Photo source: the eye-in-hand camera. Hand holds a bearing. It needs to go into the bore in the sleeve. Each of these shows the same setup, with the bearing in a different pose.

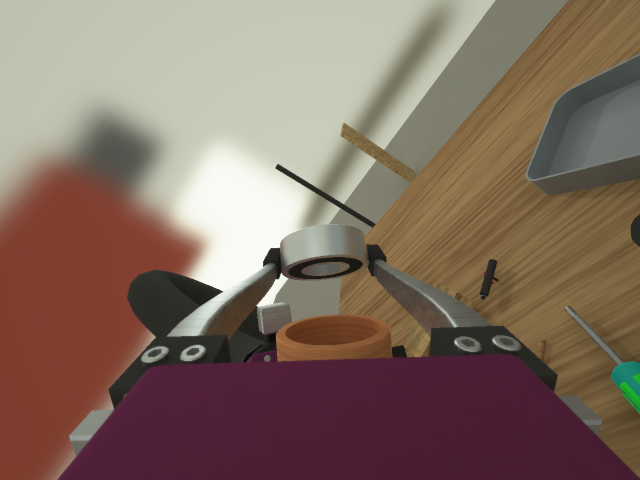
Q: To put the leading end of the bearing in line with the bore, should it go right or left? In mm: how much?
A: 1 mm right

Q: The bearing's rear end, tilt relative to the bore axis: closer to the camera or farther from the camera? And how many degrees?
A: 20.5 degrees farther

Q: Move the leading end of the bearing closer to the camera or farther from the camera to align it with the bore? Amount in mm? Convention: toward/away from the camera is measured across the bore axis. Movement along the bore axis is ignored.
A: 7 mm closer

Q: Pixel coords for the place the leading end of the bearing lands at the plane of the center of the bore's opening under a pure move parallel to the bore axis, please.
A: (329, 324)

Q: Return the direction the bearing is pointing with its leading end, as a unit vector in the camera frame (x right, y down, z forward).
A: [0.11, 0.92, -0.37]

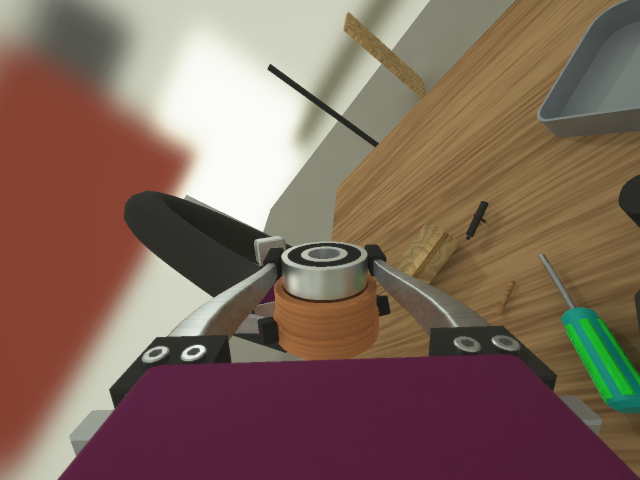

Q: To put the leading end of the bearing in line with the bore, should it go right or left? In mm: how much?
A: 0 mm

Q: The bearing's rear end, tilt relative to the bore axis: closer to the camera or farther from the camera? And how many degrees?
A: 0.0 degrees

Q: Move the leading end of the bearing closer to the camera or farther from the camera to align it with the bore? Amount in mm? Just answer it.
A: 0 mm

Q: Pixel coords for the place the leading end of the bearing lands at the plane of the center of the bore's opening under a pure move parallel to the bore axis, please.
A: (325, 282)

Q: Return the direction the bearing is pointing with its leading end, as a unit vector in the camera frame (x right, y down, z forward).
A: [0.04, 0.96, 0.27]

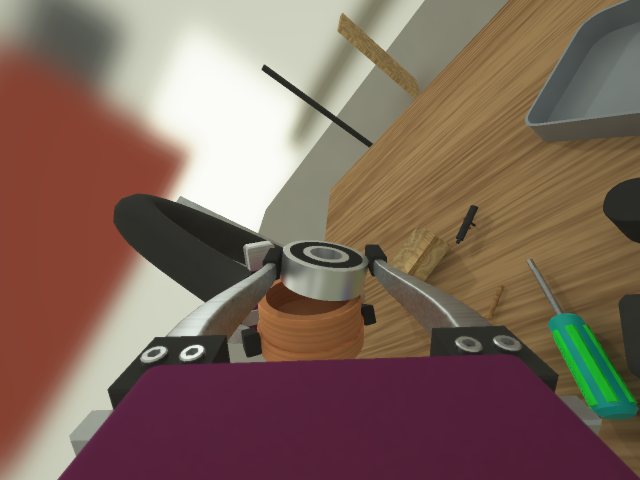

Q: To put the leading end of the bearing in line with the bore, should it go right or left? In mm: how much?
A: 7 mm left

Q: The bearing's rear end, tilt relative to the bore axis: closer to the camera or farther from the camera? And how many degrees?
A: 0.6 degrees closer

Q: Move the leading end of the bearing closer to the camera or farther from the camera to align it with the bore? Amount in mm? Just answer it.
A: 3 mm closer

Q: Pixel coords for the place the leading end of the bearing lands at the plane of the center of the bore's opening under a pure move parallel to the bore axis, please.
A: (322, 289)

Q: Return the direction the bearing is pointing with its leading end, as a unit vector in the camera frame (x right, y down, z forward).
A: [-0.14, 0.95, 0.28]

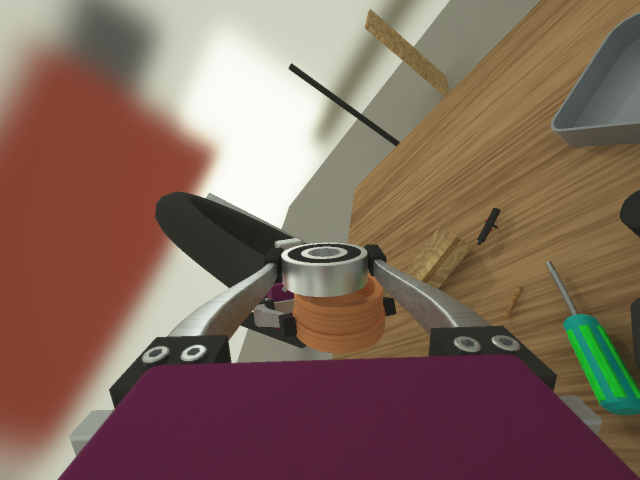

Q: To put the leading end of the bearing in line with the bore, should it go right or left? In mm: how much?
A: 7 mm right

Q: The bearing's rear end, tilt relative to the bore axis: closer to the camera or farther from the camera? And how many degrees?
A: 3.8 degrees farther

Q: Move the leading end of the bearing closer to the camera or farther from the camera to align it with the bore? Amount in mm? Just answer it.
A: 19 mm farther

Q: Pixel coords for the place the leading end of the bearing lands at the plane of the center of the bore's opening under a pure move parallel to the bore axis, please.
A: (325, 301)

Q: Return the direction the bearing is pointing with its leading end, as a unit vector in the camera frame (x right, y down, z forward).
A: [0.04, 0.98, 0.22]

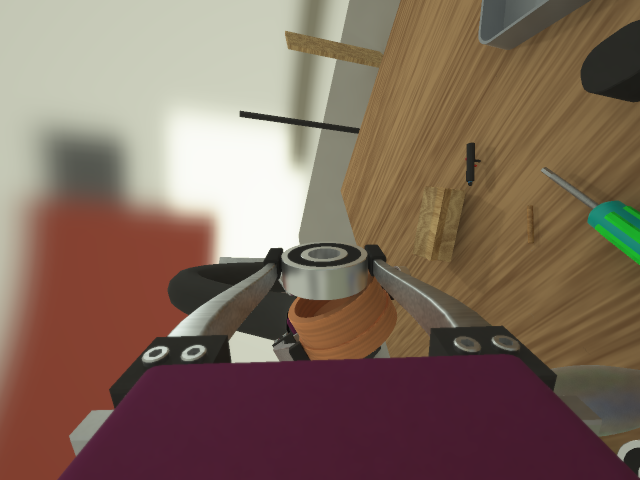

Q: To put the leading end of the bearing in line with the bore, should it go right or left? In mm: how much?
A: 1 mm left

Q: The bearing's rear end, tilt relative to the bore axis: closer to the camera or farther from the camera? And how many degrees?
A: 7.0 degrees closer

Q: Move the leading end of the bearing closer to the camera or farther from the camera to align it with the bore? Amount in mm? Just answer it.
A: 7 mm farther

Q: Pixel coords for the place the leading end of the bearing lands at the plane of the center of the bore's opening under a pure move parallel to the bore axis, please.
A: (333, 295)

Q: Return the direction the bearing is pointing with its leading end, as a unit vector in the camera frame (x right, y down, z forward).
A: [0.04, 0.96, 0.27]

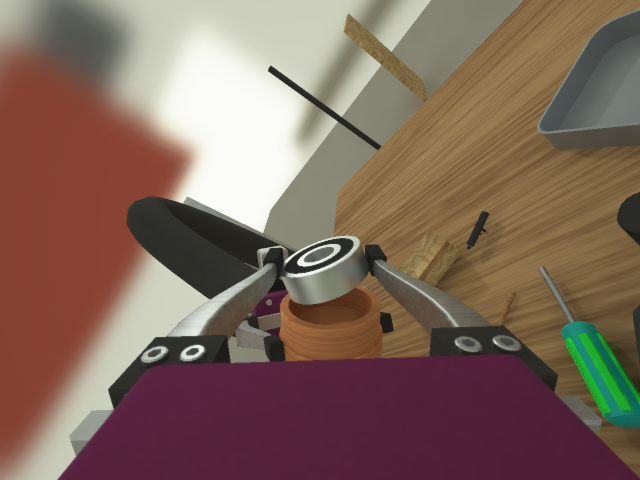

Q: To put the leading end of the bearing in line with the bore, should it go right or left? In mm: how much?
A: 0 mm

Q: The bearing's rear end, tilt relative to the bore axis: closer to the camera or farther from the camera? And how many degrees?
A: 2.0 degrees closer

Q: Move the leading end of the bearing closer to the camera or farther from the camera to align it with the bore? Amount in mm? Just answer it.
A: 0 mm

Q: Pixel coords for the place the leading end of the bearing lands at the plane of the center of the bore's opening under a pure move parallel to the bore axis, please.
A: (329, 301)

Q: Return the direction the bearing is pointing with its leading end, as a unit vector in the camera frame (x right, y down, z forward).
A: [0.35, 0.89, 0.28]

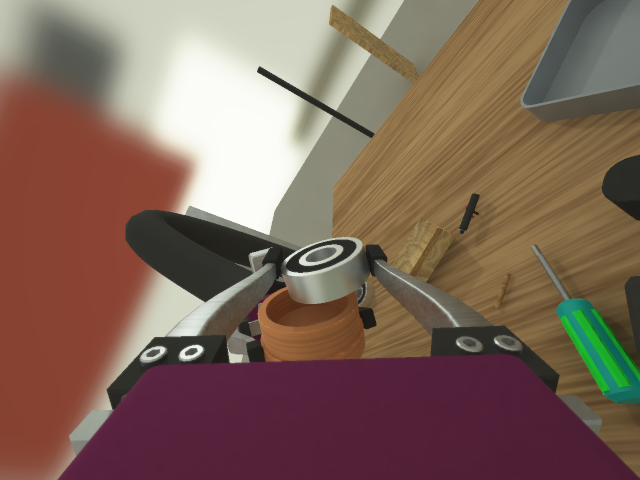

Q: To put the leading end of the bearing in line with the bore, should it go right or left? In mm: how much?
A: 13 mm left

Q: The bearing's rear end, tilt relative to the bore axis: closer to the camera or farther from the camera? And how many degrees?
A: 0.7 degrees closer

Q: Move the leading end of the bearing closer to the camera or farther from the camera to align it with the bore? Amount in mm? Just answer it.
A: 1 mm closer

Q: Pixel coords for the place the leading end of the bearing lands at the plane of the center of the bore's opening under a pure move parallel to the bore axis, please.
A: (331, 297)

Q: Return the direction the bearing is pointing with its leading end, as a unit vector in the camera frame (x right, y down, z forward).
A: [0.29, 0.91, 0.30]

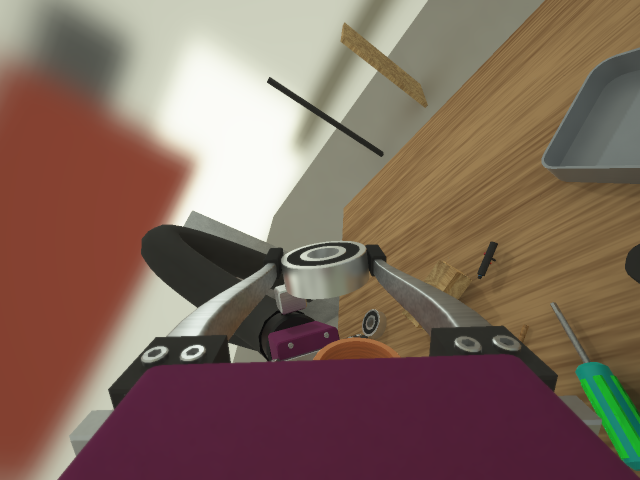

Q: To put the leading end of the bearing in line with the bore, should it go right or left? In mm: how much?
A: 13 mm right

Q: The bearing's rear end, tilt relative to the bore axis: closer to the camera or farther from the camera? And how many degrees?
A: 1.0 degrees farther

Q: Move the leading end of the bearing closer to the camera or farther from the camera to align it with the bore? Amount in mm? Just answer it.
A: 1 mm farther

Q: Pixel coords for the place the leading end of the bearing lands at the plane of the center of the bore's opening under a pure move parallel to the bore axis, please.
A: (333, 366)

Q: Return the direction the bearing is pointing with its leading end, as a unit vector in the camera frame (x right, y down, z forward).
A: [0.15, 0.96, 0.24]
